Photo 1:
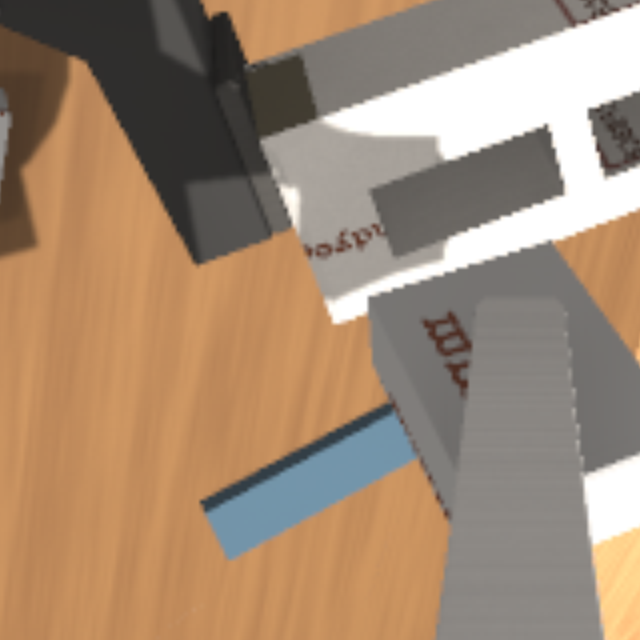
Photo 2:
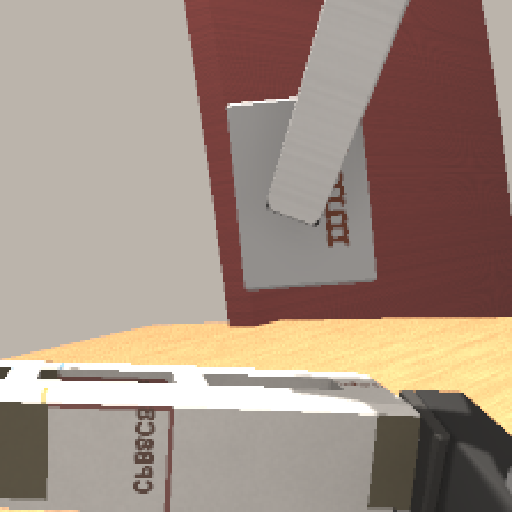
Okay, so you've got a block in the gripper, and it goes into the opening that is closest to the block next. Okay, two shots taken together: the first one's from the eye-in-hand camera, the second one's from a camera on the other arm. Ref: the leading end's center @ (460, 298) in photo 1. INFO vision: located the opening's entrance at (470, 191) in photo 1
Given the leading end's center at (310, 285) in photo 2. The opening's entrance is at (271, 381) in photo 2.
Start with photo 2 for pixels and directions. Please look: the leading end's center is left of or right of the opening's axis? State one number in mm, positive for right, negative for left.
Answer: 5

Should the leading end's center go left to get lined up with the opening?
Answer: Yes

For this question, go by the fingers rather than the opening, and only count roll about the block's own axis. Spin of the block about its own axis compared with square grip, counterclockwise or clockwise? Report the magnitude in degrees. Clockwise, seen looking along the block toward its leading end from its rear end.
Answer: 0.0°

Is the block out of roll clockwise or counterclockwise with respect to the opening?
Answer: Clockwise

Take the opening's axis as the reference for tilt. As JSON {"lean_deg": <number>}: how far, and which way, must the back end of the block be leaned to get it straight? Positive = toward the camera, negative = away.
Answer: {"lean_deg": 2.1}

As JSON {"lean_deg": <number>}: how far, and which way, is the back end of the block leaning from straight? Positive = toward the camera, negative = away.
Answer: {"lean_deg": -2.1}

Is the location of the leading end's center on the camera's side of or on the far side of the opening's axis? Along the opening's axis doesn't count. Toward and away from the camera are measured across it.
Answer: Far side

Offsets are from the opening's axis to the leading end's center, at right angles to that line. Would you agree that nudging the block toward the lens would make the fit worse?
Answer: No
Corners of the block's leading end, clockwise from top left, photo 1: (370, 295), (545, 241), (544, 302), (374, 357)
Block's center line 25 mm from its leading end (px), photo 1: (573, 487)
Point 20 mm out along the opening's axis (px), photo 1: (521, 311)
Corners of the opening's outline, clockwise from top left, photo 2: (201, 373), (330, 378), (345, 390), (207, 385)
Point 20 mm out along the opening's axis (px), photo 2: (279, 250)
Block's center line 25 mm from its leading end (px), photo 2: (295, 121)
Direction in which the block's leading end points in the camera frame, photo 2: [0.10, 0.97, 0.20]
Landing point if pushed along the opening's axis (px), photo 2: (304, 382)
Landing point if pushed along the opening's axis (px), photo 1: (427, 209)
